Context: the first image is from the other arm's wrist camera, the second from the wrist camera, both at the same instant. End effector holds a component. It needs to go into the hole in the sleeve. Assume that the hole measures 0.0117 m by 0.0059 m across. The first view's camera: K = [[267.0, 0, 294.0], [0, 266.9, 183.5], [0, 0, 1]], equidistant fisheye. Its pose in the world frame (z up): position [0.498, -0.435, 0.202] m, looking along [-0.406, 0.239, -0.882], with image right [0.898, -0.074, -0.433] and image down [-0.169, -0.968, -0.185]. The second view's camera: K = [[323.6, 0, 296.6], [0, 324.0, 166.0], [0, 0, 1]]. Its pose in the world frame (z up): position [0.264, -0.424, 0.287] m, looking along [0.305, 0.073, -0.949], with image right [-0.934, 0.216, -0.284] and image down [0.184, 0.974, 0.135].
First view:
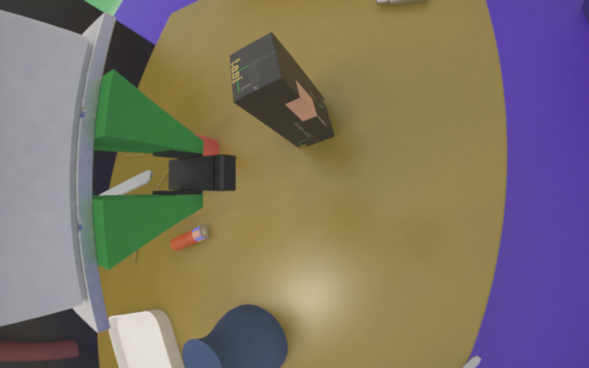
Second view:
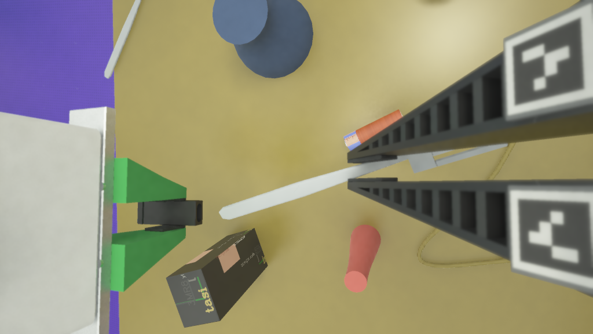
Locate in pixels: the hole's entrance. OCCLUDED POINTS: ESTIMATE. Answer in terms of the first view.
(175, 175)
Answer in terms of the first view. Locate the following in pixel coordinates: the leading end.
(151, 174)
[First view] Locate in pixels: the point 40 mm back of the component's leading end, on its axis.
(112, 193)
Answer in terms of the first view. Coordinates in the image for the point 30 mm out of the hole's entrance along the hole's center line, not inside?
(149, 176)
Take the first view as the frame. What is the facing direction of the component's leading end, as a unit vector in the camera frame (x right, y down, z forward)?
[0.93, -0.28, -0.24]
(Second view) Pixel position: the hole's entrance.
(199, 212)
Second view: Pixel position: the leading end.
(221, 214)
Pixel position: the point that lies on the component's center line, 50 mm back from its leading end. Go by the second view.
(290, 192)
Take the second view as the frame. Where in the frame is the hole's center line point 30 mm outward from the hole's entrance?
(244, 213)
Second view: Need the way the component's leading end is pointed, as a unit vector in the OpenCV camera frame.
[-0.85, 0.30, 0.44]
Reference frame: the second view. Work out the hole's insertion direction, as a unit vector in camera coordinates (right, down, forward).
[-0.98, 0.01, 0.20]
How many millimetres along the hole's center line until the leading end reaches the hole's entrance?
18 mm
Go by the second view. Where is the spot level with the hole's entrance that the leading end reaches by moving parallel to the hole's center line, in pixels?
(194, 214)
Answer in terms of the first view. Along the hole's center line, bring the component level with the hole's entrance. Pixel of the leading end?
(167, 173)
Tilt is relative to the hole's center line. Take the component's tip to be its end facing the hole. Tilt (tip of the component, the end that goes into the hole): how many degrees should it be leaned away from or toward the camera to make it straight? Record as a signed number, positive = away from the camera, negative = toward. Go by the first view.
-17°
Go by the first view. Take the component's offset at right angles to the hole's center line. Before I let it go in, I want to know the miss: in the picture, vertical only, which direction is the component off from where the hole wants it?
Up
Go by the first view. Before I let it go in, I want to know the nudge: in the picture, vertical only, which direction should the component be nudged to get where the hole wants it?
Down
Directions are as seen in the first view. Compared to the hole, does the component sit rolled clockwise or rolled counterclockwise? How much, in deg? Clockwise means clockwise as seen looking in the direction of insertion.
Counterclockwise, 27°
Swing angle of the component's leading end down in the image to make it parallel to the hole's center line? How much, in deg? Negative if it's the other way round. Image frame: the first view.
15
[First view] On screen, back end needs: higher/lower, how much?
Higher, 15°
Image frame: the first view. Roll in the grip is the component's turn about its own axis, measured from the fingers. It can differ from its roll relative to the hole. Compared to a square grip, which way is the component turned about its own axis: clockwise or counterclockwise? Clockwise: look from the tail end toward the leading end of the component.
Counterclockwise
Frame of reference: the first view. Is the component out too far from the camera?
No
